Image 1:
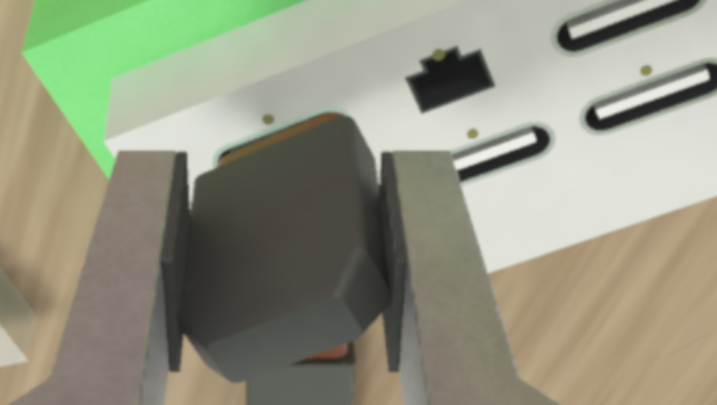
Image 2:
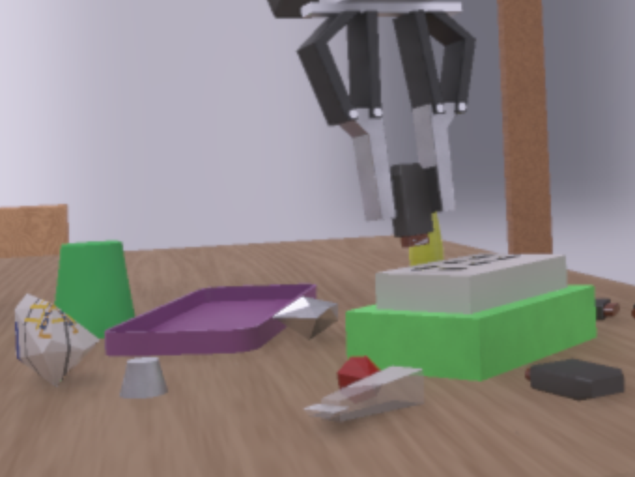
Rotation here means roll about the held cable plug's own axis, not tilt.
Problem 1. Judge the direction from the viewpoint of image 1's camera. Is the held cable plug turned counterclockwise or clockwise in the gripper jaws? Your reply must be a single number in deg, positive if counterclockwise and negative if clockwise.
+26
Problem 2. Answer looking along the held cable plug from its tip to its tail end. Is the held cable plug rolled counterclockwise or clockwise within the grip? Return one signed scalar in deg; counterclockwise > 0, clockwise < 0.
-26
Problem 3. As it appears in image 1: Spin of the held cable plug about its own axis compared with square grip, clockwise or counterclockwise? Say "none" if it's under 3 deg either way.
Counterclockwise
